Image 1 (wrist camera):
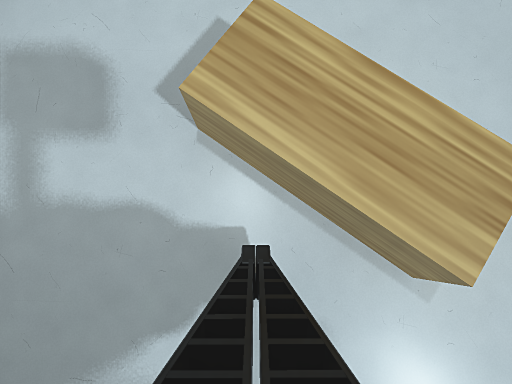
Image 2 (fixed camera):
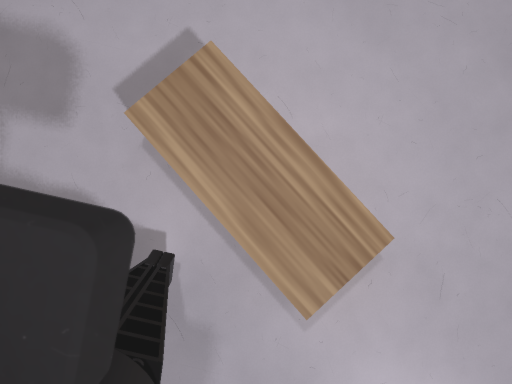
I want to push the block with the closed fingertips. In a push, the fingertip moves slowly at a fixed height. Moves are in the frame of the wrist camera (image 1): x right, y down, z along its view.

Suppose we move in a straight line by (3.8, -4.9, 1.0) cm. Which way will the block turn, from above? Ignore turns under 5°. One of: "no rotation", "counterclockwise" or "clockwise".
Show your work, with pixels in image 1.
The push goes from (255, 262) to (329, 162).
In image 1, it goes mostly up.
The center of mass is at (340, 142). Projected to the push's height, it's at (337, 146).
The push's line passes through the center of mass.
Pushing up, through the center of mass, slides it with almost no turn.
Answer: no rotation
